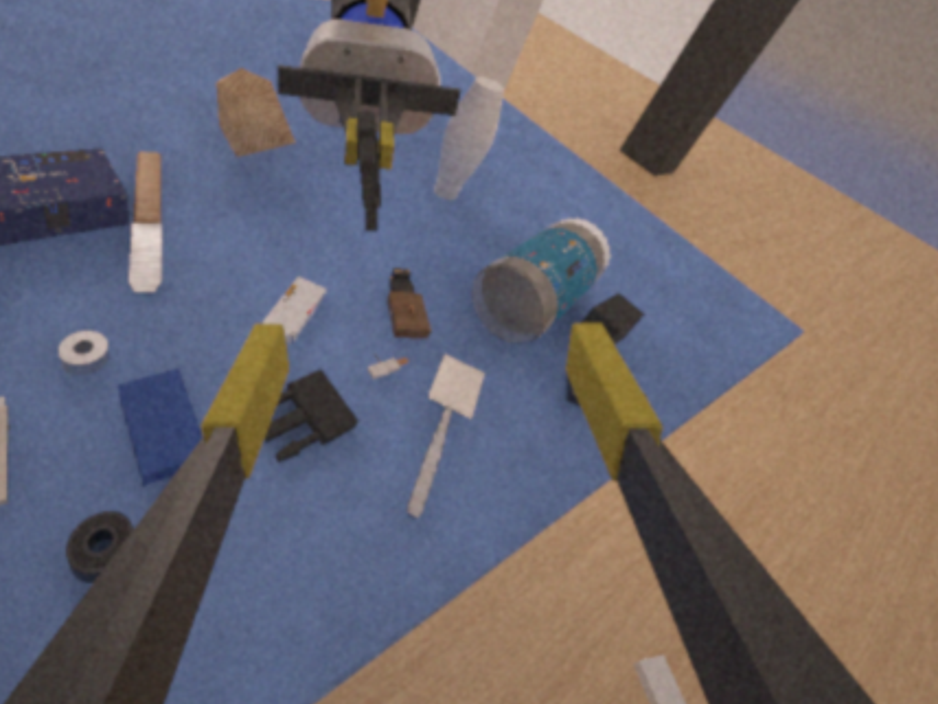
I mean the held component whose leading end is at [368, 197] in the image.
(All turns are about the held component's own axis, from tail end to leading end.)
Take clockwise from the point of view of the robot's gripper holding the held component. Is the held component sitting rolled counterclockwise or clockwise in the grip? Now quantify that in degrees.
Clockwise, 10°

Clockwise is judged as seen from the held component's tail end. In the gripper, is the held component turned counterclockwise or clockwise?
Clockwise

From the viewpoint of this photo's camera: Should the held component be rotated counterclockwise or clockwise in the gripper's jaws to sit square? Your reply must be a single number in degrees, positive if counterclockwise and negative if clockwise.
-10
